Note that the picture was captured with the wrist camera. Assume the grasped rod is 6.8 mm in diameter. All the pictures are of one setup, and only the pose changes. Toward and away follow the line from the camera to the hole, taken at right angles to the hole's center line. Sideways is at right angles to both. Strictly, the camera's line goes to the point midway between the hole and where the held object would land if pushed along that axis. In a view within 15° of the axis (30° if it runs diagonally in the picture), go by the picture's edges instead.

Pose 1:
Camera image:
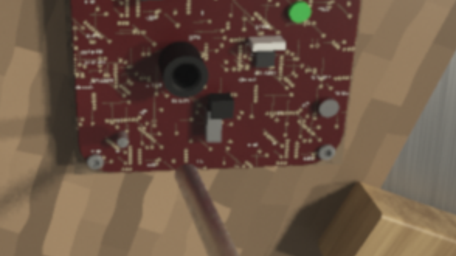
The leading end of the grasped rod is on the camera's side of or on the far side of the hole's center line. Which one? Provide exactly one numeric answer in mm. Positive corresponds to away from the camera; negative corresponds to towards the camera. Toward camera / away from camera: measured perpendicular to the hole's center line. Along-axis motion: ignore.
22
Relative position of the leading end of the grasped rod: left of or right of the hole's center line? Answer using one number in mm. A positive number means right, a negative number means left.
-9
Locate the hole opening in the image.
[185, 77]
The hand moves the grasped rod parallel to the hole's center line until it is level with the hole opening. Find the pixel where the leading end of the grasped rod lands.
[178, 147]
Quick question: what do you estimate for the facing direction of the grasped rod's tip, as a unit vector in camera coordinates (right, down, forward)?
[-0.06, -0.42, 0.90]

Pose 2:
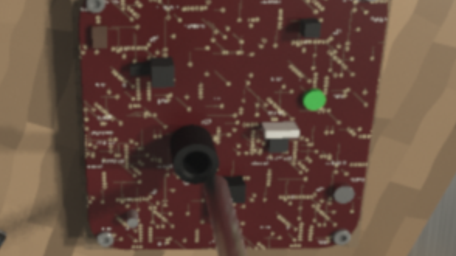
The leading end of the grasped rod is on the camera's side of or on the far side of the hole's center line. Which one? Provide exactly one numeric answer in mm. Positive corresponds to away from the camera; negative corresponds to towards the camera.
6
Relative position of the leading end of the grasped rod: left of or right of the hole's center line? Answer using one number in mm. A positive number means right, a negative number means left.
4
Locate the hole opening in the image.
[196, 164]
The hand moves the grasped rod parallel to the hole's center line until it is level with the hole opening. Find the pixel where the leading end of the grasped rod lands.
[213, 179]
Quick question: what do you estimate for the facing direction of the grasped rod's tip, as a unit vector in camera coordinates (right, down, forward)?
[0.11, -0.35, 0.93]

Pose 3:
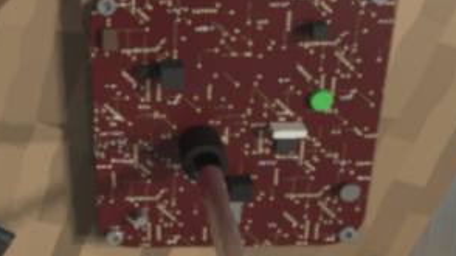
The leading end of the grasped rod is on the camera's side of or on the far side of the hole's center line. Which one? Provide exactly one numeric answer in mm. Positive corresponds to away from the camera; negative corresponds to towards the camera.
0
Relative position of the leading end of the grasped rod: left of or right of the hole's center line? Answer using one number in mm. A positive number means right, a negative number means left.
0
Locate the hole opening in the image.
[205, 165]
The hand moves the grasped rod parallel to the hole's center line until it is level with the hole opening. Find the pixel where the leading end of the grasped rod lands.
[206, 165]
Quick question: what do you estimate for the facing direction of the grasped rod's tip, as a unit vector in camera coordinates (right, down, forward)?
[0.07, -0.41, 0.91]

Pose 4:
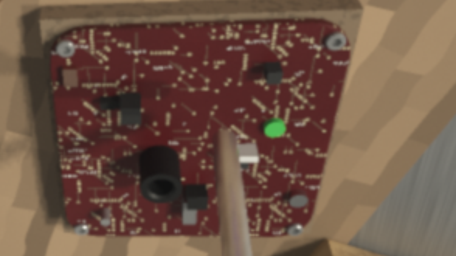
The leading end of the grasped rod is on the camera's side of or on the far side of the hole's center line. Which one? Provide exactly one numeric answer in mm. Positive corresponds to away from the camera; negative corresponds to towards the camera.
-26
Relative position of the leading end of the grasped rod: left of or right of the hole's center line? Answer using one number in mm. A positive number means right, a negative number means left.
20
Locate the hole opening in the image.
[161, 189]
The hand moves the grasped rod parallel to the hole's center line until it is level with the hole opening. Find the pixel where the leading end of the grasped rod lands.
[220, 119]
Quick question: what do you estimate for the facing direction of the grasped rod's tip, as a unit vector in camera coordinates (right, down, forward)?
[0.12, -0.63, 0.76]
